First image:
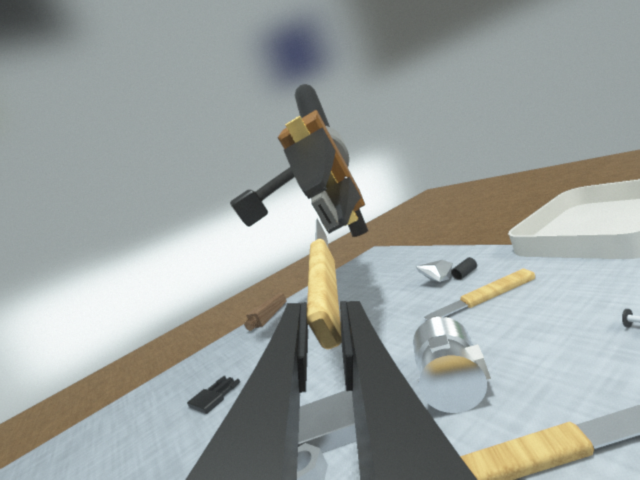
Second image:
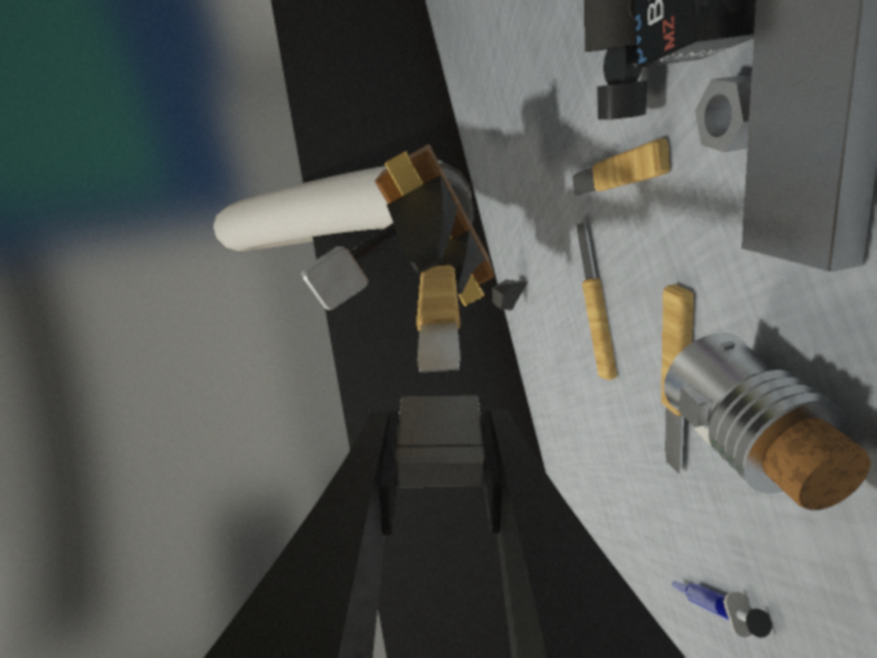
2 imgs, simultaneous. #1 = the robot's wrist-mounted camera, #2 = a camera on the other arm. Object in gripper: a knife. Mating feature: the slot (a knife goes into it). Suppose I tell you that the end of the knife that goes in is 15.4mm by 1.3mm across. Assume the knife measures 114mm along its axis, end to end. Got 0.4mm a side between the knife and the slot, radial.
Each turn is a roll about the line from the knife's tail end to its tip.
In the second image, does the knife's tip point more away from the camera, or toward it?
Toward

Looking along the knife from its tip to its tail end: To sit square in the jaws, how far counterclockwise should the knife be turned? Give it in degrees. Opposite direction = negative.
25

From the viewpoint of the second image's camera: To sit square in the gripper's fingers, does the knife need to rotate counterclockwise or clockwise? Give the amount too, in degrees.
25 degrees counterclockwise
